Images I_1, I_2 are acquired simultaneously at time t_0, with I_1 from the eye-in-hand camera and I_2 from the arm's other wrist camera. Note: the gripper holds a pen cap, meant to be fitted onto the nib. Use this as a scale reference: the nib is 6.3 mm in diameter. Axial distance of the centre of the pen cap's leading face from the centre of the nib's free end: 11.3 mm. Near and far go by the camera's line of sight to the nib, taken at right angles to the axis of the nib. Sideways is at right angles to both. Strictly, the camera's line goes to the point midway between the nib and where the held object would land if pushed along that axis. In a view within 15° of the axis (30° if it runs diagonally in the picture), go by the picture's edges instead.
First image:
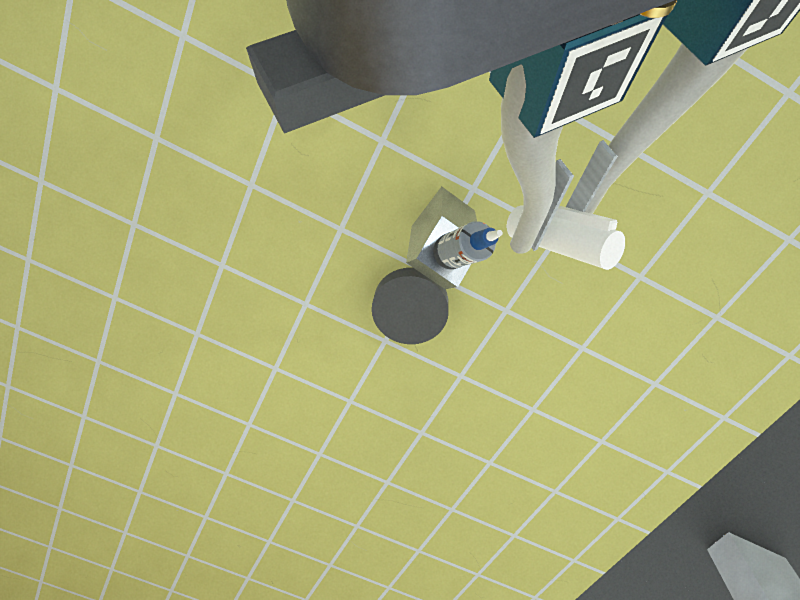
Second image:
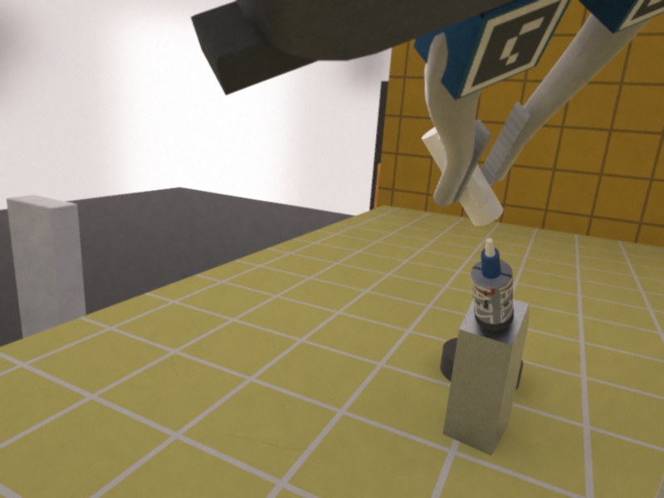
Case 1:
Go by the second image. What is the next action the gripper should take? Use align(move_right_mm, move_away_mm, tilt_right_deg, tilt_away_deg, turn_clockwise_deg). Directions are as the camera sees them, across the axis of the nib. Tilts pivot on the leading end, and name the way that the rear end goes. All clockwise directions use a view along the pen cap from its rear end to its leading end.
align(-0.2, 1.2, 24, -20, 0)
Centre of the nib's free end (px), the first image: (499, 232)
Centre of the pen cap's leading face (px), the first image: (517, 221)
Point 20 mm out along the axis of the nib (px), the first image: (533, 220)
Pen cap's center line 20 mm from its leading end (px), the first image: (575, 239)
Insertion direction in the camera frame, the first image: [-0.27, 0.05, 0.96]
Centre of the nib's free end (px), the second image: (489, 240)
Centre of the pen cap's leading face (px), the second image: (488, 217)
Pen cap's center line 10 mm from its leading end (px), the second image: (472, 190)
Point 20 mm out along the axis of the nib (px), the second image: (486, 192)
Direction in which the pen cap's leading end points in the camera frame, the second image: [0.56, 0.79, 0.26]
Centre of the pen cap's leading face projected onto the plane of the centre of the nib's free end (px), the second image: (490, 243)
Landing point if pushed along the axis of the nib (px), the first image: (499, 228)
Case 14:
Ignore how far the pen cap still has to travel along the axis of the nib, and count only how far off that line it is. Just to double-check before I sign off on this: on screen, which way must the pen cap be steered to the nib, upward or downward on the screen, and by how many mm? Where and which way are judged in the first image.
Downward, 1.2 mm
